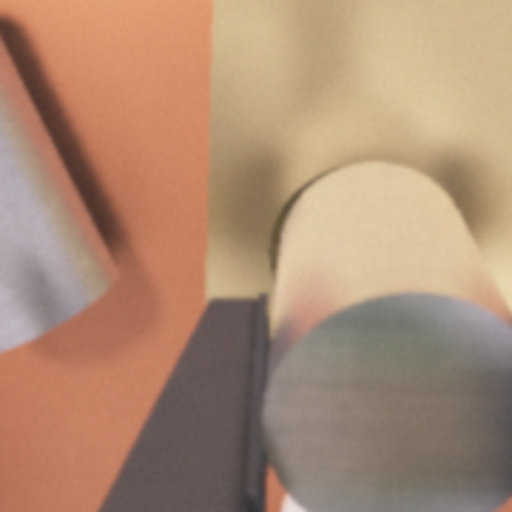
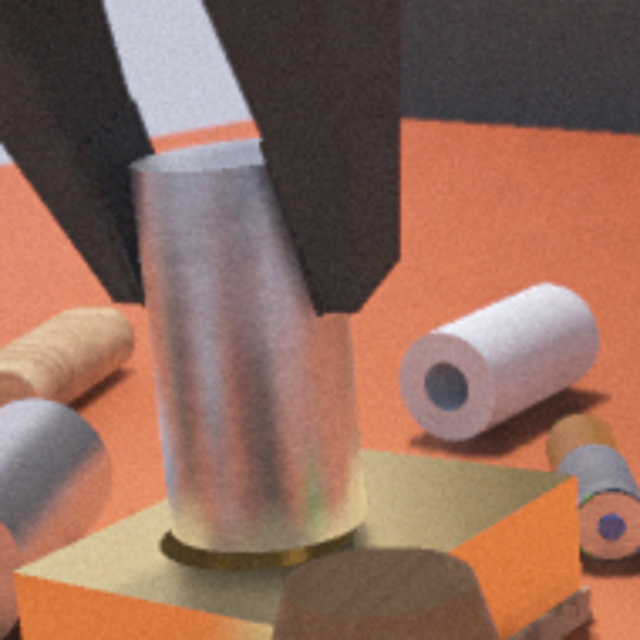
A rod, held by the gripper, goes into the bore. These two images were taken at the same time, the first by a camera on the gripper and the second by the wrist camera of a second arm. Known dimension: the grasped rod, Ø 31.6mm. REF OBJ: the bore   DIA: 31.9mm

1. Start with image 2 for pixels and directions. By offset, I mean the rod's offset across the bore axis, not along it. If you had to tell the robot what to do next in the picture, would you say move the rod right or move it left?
I'd say move it left.

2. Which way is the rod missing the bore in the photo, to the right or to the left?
It's missing it to the right.

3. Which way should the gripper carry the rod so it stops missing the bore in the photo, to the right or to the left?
It should carry it to the left.
